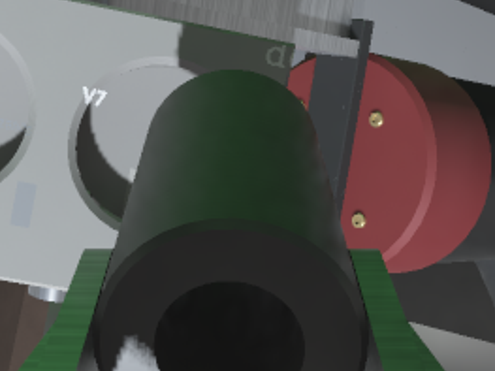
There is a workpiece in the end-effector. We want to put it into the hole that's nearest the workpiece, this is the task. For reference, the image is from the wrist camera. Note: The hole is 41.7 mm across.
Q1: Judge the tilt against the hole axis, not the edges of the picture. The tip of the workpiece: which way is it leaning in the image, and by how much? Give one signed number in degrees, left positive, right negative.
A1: -10°
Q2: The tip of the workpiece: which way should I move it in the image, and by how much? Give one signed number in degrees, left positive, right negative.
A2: 10°
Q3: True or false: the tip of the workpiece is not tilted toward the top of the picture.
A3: False
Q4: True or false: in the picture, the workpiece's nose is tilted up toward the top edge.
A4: True
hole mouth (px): (160, 149)
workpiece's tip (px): (231, 153)
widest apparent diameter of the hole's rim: 169 px
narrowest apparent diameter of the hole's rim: 166 px
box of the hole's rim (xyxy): [75, 64, 243, 233]
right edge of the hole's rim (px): (243, 149)
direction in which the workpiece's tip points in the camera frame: [0.09, -0.35, 0.93]
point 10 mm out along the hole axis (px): (164, 151)
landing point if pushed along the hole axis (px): (207, 145)
